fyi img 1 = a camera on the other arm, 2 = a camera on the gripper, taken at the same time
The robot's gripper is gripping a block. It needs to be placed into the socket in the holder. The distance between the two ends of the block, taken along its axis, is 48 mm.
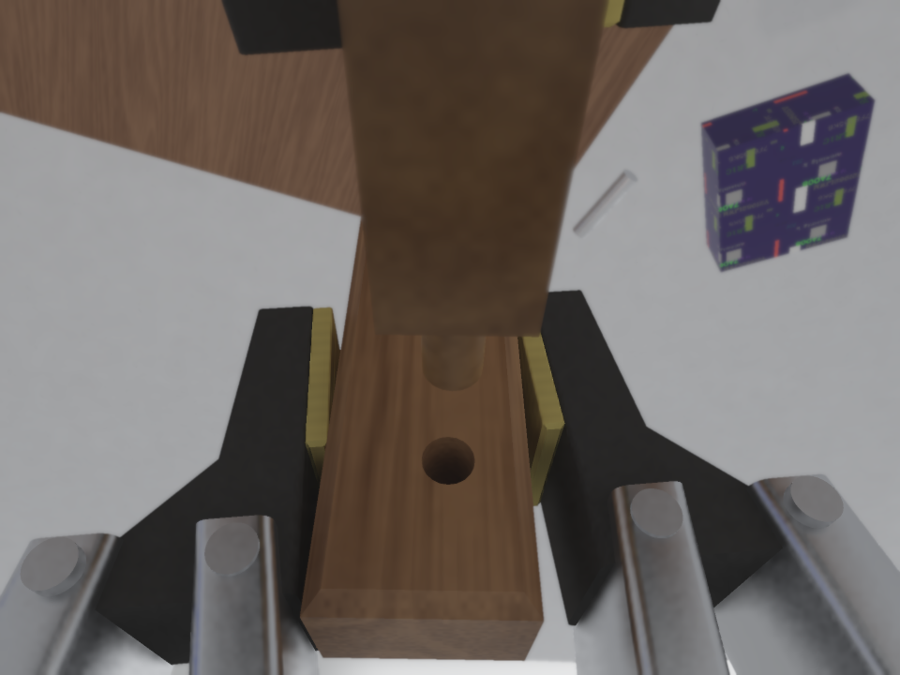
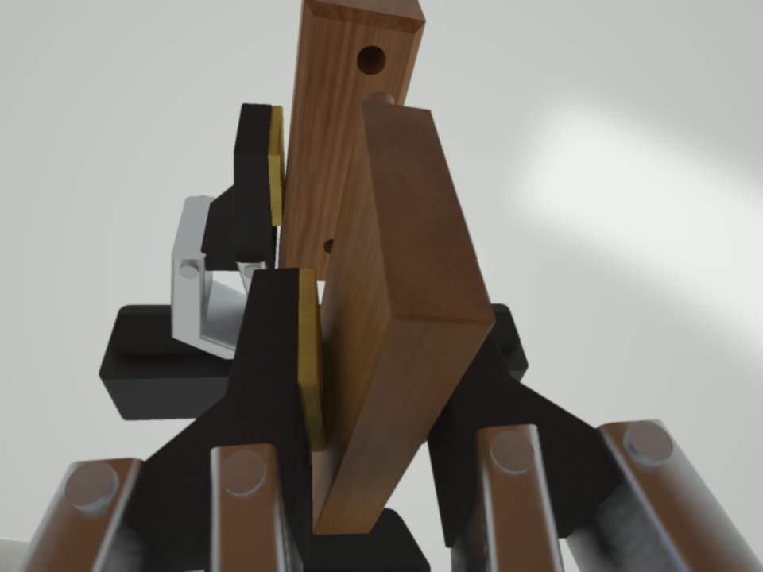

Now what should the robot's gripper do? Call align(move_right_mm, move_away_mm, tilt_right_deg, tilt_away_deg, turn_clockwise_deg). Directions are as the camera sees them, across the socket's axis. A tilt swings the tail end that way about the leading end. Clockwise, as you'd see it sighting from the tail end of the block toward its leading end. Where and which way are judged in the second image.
align(0.0, -0.2, 0, 0, 0)
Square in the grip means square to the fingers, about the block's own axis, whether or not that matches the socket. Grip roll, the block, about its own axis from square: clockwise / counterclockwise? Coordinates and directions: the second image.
clockwise
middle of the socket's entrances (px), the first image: [448, 294]
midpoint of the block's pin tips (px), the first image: [451, 196]
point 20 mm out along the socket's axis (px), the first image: [453, 149]
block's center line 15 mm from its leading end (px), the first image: [456, 49]
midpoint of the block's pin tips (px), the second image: [354, 214]
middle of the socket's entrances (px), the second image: [349, 167]
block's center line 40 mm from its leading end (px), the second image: [371, 404]
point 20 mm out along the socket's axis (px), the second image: [356, 232]
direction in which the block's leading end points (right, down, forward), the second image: [-0.08, -0.74, 0.67]
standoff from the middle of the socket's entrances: 0.0147 m
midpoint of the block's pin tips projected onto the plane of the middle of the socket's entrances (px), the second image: [349, 168]
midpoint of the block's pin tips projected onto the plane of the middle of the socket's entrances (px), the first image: [448, 295]
